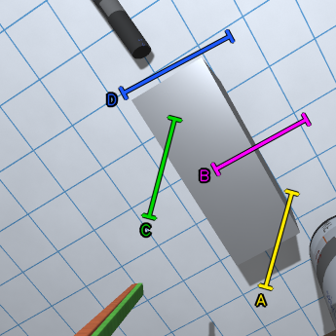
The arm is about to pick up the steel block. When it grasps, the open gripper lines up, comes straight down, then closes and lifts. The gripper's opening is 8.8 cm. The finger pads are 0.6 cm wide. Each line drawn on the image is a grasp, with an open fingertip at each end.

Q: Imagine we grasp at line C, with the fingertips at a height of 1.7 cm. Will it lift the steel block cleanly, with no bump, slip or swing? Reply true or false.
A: false
